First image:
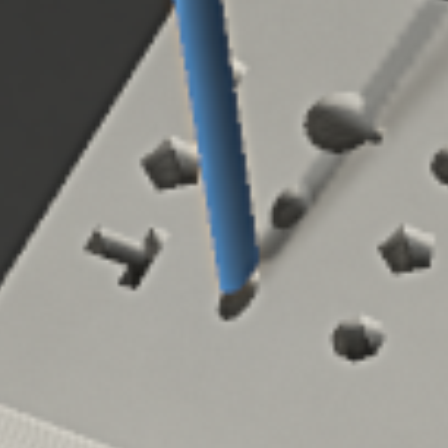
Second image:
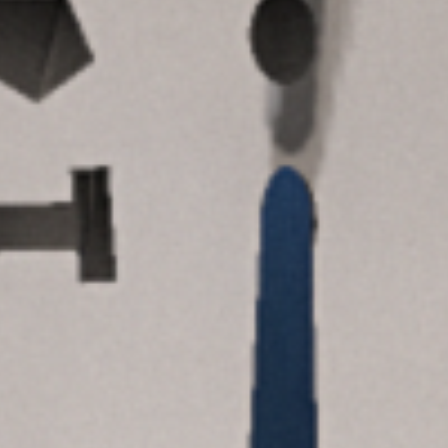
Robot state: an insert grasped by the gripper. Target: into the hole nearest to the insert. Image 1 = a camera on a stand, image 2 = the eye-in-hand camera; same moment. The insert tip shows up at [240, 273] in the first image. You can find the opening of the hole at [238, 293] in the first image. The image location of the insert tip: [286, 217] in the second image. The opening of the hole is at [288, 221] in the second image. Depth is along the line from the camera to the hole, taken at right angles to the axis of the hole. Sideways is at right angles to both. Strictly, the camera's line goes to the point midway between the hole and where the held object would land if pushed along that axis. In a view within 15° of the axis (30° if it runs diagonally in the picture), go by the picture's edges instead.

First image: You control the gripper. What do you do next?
Tilt the insert's rear end 8° left and 7° toward the camera, pivoting on its tip. Shift the insert 1.4 mm left and 1.7 mm toward the camera. Then slide it straight in.
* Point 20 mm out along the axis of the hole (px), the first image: [216, 235]
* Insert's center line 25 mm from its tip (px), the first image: [225, 178]
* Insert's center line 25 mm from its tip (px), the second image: [285, 303]
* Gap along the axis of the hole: 3.5 mm
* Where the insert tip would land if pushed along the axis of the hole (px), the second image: [286, 201]
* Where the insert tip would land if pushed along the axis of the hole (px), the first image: [243, 283]
